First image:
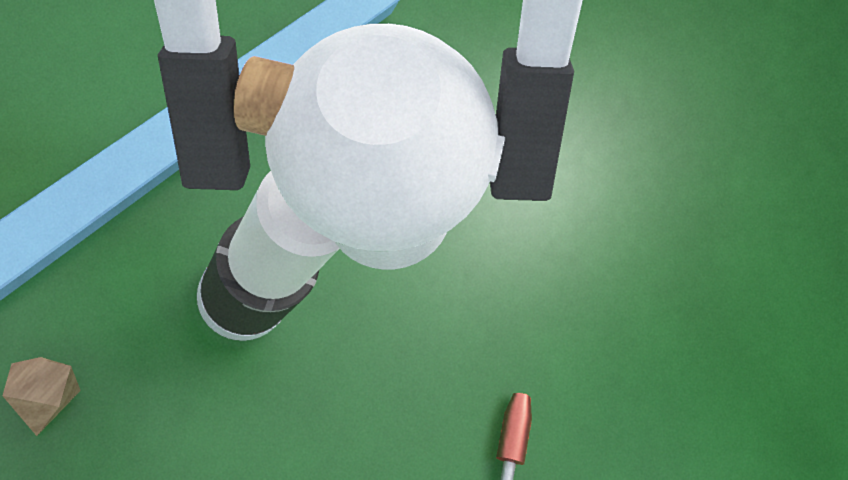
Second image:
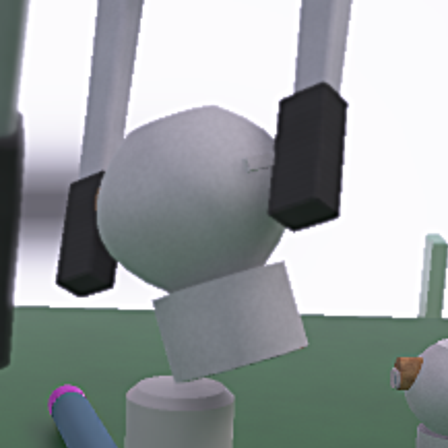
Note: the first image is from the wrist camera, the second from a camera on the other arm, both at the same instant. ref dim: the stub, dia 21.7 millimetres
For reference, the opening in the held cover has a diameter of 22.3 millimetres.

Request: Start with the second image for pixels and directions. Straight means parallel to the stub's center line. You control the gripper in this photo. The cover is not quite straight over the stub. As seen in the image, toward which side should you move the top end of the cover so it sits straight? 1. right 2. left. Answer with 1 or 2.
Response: 1
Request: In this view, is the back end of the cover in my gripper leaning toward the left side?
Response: Yes
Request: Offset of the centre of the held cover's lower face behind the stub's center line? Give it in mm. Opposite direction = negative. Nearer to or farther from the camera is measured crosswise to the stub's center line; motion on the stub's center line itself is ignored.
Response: -9.2
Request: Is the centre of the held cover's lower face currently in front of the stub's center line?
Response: Yes
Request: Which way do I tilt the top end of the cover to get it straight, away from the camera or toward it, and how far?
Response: Toward the camera, 12 degrees
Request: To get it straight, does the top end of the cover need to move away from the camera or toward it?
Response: Toward
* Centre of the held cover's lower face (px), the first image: (388, 209)
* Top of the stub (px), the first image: (310, 203)
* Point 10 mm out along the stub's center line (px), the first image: (323, 186)
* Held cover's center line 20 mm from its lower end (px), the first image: (385, 169)
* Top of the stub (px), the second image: (180, 386)
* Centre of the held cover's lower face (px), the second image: (241, 364)
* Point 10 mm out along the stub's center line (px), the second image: (182, 338)
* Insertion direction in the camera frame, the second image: [0.01, 0.95, 0.31]
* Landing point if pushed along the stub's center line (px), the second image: (239, 401)
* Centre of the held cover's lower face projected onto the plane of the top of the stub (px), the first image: (377, 220)
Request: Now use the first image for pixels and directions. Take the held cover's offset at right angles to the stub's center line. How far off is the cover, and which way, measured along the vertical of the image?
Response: 1.6 mm toward the bottom
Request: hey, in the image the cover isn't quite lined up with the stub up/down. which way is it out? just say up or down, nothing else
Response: down
